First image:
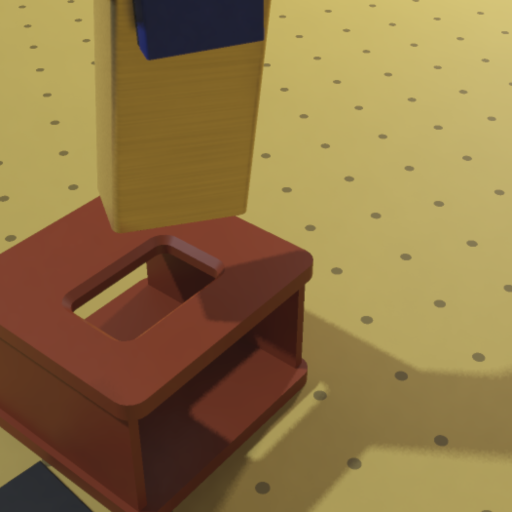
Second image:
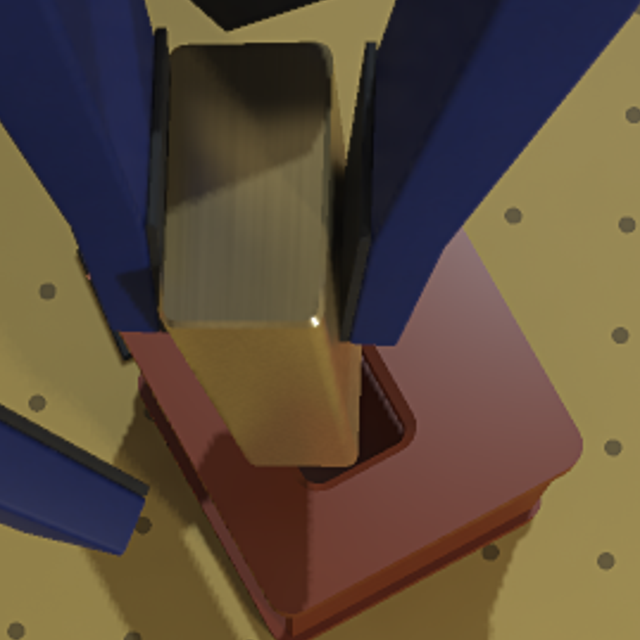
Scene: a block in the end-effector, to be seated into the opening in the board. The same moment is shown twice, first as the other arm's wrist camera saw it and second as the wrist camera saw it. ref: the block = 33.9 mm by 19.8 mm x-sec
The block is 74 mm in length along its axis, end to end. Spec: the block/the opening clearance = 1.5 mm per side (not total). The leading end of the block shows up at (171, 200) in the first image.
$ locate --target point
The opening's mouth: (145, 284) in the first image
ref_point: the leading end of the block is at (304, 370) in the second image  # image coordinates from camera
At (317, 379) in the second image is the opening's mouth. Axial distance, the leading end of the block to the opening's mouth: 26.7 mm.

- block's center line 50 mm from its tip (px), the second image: (269, 261)
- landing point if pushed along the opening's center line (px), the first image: (177, 283)
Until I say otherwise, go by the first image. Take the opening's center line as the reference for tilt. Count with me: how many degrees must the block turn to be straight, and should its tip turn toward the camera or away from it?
5 degrees, toward the camera.
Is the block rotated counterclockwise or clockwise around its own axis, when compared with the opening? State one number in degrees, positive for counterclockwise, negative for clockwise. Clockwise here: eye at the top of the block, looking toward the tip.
-31
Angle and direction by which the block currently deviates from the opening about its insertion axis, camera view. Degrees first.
31° clockwise
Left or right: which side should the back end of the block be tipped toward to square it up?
Left
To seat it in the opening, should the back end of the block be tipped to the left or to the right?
left
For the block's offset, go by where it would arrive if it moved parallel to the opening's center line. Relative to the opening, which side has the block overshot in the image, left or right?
Right
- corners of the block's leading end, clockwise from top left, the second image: (255, 278), (360, 278), (353, 463), (249, 462)
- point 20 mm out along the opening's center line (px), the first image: (140, 223)
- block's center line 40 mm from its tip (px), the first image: (178, 59)
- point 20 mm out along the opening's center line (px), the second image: (319, 341)
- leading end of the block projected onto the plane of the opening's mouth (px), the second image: (303, 419)
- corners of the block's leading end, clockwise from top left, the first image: (99, 186), (222, 170), (245, 214), (116, 234)
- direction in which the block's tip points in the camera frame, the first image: [-0.11, 0.75, 0.65]
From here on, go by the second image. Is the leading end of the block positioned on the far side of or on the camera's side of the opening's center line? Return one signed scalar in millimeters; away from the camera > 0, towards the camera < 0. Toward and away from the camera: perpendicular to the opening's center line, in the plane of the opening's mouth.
-8.0
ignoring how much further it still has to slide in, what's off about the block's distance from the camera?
it's too close
